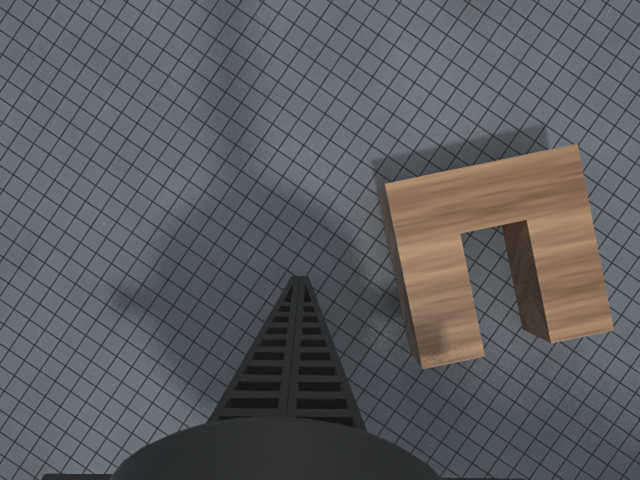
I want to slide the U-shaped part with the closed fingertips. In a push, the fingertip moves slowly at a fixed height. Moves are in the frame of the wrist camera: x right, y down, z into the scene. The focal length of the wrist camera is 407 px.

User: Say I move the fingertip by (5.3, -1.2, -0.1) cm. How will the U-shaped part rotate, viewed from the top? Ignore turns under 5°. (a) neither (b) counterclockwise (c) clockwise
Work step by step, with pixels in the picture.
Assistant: The push goes from (300, 286) to (424, 257).
In the picture, it goes mostly right.
The center of mass is at (485, 246).
The push's line passes through the center of mass.
Pushing right, through the center of mass, slides it with almost no turn.
Answer: a
